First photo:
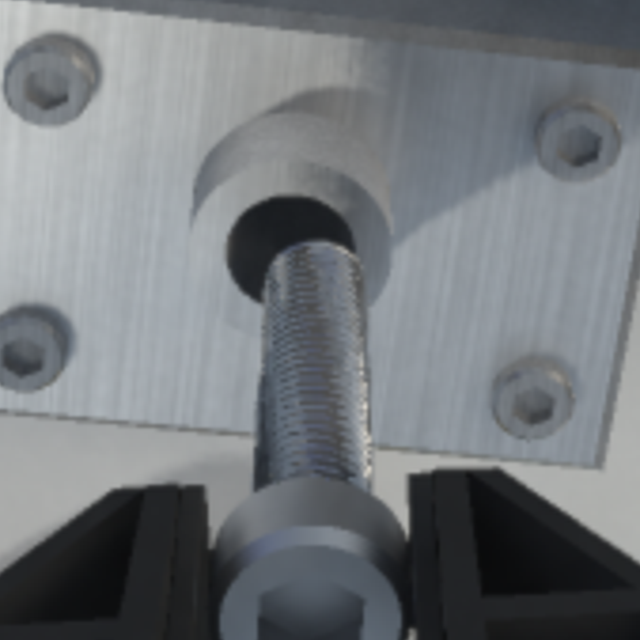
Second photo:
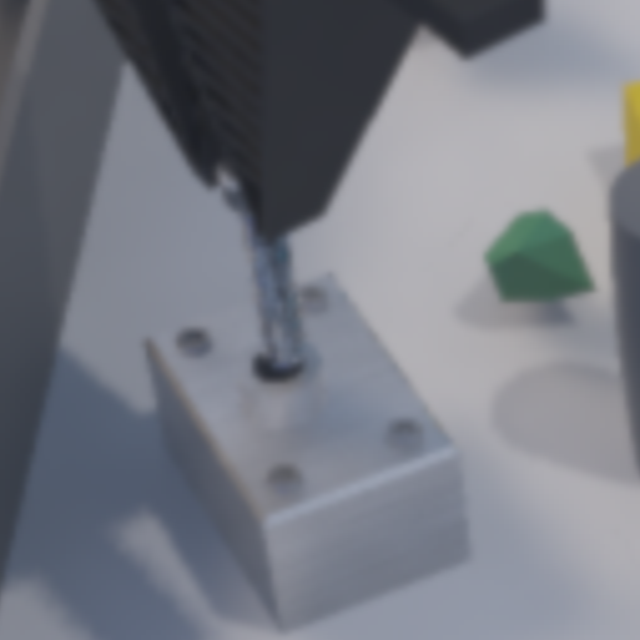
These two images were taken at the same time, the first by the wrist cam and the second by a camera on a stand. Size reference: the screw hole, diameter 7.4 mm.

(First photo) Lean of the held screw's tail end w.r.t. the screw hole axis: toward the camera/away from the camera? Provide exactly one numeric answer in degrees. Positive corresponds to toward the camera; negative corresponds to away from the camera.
1
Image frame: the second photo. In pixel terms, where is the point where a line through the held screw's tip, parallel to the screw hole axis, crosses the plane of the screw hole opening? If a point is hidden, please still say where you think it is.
(285, 353)
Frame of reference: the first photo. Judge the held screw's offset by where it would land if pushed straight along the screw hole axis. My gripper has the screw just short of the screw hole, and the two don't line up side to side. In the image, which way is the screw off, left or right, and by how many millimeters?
Right, 1 mm
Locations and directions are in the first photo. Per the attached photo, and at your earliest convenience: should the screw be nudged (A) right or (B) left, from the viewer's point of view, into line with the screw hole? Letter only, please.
B
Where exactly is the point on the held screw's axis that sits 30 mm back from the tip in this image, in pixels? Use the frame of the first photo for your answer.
(311, 584)
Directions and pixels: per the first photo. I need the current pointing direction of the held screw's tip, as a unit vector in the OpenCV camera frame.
[-0.06, -0.36, 0.93]
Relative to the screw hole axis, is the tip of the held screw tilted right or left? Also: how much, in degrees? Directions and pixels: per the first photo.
0°
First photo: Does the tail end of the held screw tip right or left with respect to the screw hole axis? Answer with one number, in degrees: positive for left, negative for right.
0
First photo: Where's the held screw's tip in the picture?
(315, 284)
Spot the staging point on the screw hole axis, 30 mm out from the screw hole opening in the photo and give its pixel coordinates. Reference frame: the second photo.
(251, 194)
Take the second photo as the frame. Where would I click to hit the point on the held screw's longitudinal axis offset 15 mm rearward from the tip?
(271, 269)
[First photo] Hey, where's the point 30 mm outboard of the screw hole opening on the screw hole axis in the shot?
(281, 552)
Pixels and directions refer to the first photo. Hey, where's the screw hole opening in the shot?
(290, 253)
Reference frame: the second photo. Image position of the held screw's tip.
(285, 352)
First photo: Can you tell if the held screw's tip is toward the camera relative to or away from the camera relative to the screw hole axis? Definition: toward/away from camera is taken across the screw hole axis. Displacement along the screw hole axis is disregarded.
away
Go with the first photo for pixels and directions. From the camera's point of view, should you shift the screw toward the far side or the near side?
The near side
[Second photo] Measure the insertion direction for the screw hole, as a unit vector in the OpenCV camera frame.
[-0.01, 0.69, 0.73]
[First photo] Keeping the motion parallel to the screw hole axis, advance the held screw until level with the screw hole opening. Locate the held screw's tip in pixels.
(315, 283)
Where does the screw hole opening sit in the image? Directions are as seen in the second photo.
(278, 364)
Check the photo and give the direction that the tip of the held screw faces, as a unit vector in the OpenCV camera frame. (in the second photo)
[0.00, 0.68, 0.73]
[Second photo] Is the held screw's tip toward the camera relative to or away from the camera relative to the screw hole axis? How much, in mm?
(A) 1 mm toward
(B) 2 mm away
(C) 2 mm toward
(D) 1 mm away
B
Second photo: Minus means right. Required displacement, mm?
1 mm
